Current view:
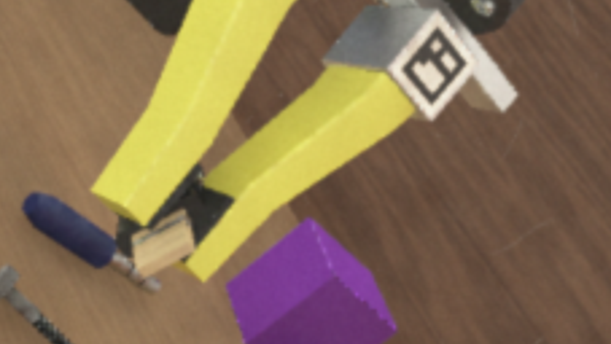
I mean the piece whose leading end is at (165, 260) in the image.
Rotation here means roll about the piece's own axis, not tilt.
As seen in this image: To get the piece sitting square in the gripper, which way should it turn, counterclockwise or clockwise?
counterclockwise

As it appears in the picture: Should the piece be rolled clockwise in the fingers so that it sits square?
no

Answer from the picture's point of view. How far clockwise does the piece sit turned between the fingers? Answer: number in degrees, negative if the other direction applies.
+12

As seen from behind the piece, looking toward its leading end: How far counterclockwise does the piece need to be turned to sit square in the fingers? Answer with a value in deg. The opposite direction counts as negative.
-12
